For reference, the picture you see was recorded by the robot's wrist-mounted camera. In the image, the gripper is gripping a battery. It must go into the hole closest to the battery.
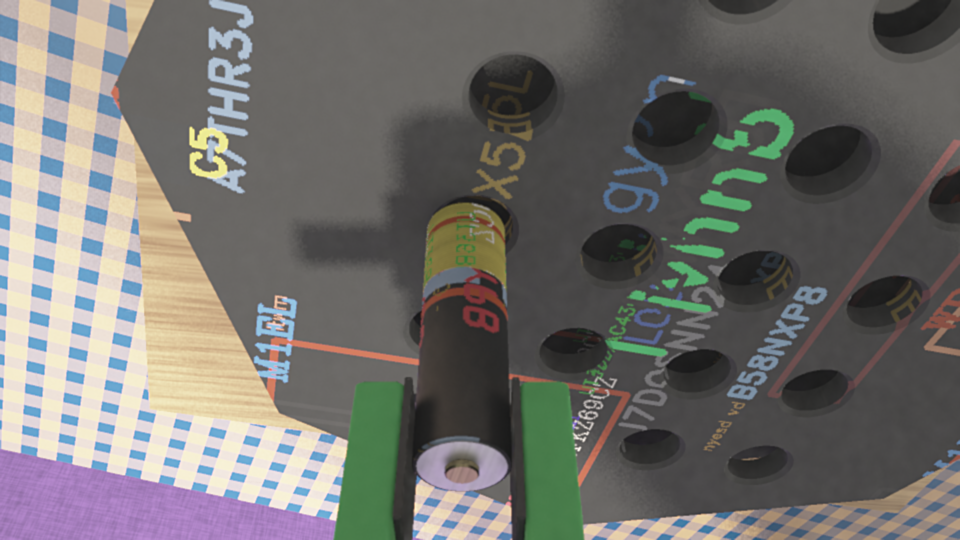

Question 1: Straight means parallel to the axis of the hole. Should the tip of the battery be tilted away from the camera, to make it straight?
Yes

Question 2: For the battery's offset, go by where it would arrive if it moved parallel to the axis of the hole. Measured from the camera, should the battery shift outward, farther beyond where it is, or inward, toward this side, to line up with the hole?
Outward

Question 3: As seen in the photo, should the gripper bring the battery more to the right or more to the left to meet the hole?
It should bring it more to the right.
